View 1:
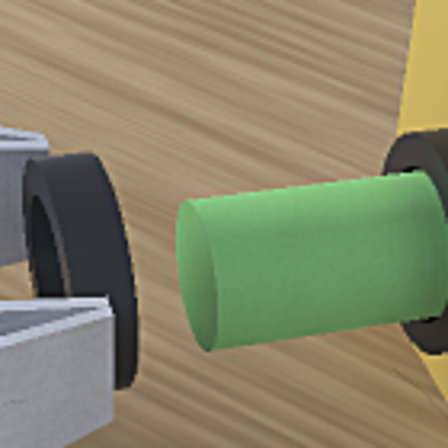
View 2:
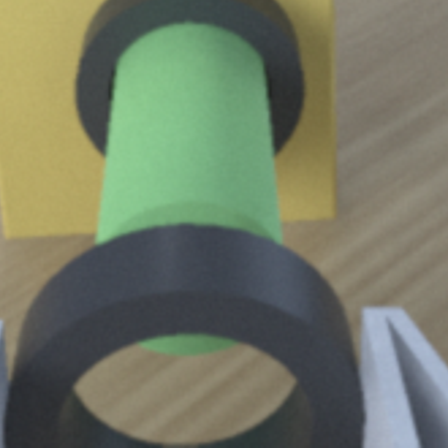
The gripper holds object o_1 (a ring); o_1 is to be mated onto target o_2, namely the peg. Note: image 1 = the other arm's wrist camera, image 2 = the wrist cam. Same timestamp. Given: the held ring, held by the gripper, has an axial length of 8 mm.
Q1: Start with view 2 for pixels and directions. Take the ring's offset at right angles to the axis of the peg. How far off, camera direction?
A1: 2.7 mm too close to the camera.
